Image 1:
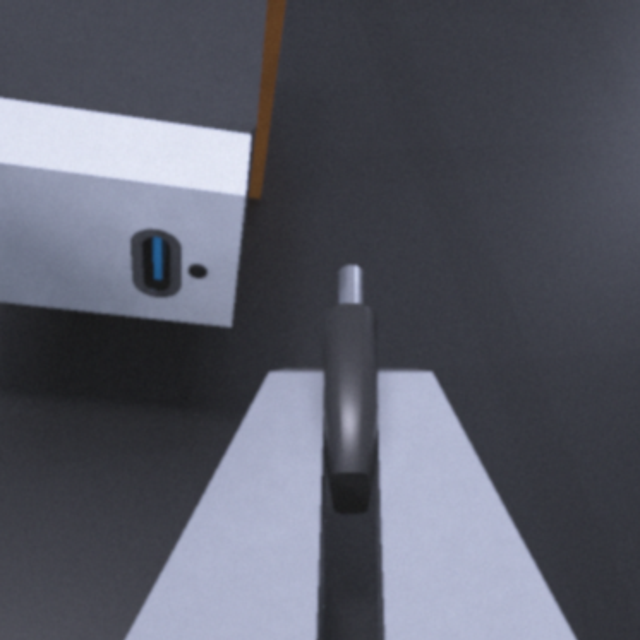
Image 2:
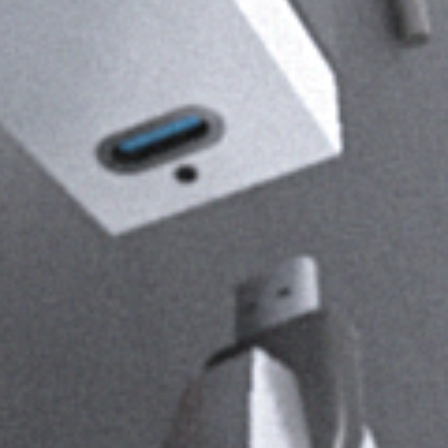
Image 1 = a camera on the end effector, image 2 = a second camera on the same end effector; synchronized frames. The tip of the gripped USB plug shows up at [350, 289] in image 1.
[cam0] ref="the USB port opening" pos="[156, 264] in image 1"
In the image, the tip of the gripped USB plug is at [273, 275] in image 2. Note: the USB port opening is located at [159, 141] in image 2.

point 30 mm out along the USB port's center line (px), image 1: [114, 538]
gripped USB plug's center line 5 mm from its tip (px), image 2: [276, 322]
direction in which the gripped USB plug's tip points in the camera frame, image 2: [-0.02, -0.87, 0.50]
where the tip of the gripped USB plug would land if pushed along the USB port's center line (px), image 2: [273, 274]
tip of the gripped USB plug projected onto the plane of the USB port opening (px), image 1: [350, 288]
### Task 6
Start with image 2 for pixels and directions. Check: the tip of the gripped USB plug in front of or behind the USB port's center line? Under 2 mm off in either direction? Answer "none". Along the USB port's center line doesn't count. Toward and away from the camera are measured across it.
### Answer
behind
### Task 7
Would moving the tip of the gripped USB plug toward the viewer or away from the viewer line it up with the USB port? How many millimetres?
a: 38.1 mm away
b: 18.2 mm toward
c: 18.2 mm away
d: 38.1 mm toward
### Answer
b
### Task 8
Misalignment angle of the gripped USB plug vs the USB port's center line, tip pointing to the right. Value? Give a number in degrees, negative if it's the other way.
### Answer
0
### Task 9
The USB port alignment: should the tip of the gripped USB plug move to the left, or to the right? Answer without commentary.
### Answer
left
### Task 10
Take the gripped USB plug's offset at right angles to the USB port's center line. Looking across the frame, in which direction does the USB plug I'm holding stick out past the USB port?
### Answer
To the right.
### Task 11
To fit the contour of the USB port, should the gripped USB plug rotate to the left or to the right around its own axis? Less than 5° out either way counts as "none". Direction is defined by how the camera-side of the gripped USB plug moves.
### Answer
right
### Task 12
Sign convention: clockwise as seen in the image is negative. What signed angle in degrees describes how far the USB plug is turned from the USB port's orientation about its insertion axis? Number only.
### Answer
11
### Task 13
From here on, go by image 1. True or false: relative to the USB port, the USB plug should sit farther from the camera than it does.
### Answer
False
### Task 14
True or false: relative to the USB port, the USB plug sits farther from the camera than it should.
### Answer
True
